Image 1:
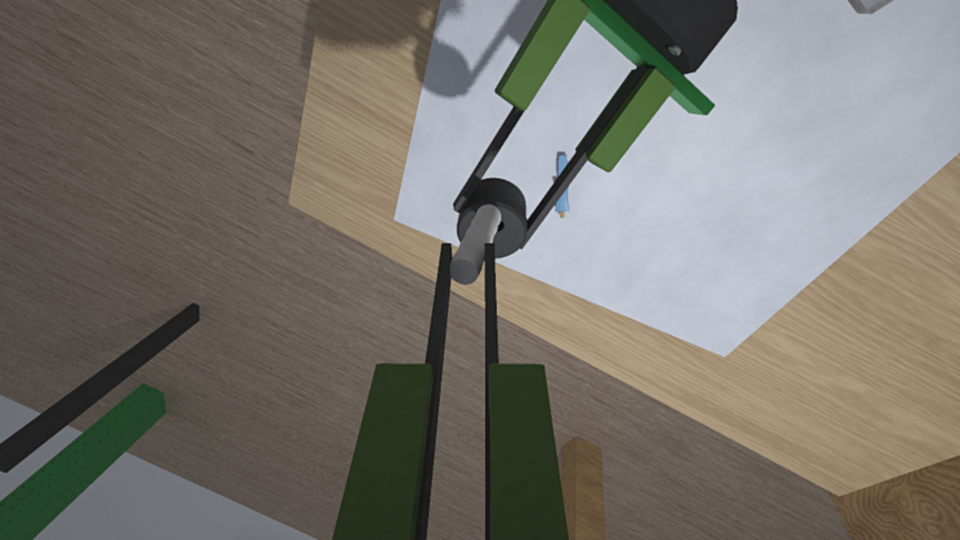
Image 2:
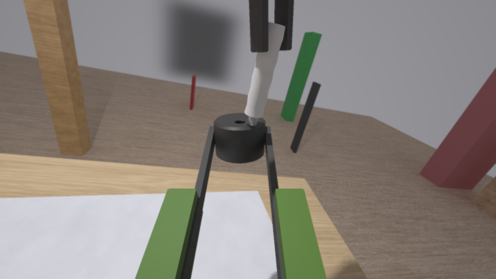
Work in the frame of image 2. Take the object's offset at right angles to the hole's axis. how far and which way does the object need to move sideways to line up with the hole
7.4 mm left

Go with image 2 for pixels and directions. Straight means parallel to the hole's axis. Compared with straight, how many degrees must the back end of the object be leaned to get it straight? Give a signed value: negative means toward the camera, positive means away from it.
+4°

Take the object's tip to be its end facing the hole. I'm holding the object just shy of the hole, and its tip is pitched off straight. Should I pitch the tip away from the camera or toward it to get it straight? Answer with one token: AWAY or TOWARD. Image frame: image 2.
TOWARD

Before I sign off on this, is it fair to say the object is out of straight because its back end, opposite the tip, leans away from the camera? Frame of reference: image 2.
No

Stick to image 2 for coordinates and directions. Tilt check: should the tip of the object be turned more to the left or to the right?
right

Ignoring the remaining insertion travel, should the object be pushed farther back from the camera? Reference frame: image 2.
Yes.
